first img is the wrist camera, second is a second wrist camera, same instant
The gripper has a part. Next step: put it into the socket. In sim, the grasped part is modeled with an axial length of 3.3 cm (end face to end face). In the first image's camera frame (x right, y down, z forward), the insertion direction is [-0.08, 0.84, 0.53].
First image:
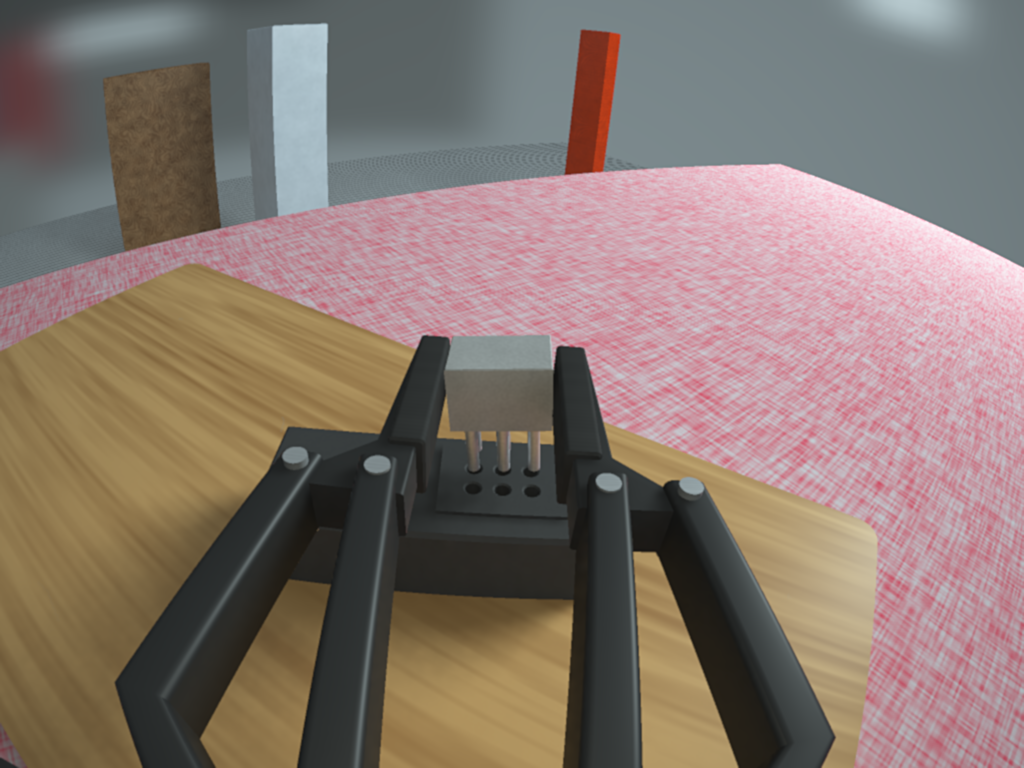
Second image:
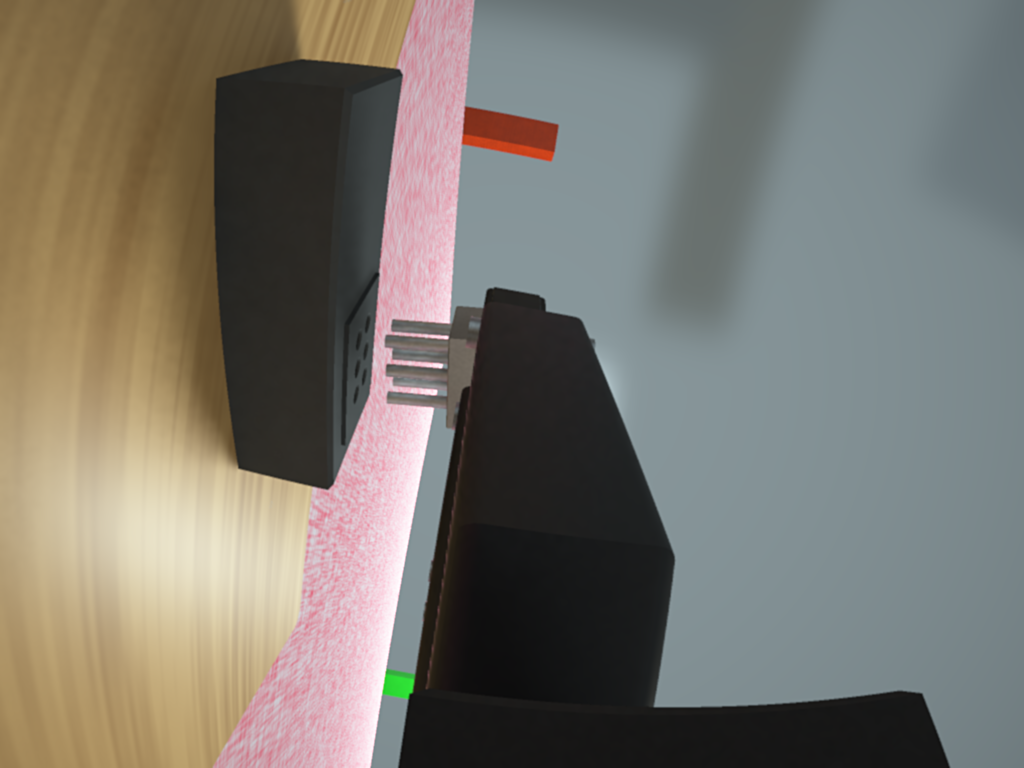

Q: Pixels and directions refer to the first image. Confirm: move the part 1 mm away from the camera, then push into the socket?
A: No. That move goes the wrong way. Tilt the part's tail end 6° right, pivoting on its tip. Roll it 2° counterclockwise, as seen from its tail end. Move the part 1 mm toward the camera. Then guide it straight in.
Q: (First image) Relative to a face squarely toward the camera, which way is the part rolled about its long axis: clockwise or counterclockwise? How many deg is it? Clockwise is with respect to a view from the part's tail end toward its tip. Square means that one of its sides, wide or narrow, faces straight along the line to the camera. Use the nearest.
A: clockwise, 4°
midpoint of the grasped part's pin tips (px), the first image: [504, 458]
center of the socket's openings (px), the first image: [502, 479]
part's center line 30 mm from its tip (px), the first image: [500, 362]
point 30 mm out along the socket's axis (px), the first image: [511, 390]
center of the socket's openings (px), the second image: [361, 358]
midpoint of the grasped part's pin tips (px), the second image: [389, 361]
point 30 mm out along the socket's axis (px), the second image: [481, 381]
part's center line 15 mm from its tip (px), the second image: [449, 366]
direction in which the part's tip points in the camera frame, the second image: [-1.00, -0.08, -0.02]
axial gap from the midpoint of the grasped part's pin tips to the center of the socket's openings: 7 mm
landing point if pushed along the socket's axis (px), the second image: [363, 356]
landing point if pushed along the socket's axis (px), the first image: [502, 476]
